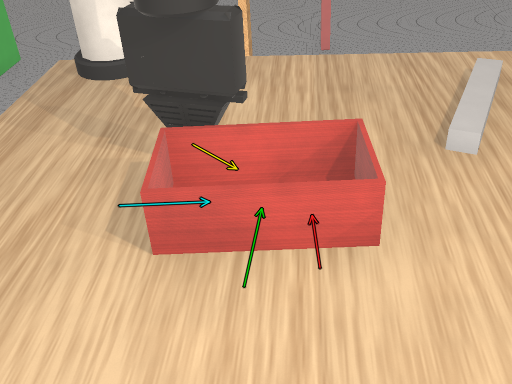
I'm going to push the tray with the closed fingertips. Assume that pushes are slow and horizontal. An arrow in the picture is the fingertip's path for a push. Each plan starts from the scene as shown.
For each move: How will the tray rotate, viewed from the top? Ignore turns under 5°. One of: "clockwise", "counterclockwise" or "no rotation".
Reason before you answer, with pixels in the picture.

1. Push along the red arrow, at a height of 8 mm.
Center of mass: [263, 190]
Path: [320, 267] to [312, 215]
Looking along the push, its line passes 33 mm right of the center of mass.
Pushing on the right turns it counterclockwise.
Answer: counterclockwise

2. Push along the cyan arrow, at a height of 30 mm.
Center of mass: [263, 190]
Path: [119, 205] to [208, 201]
Looking along the push, its line passes 27 mm right of the center of mass.
Pushing on the right turns it counterclockwise.
Answer: counterclockwise
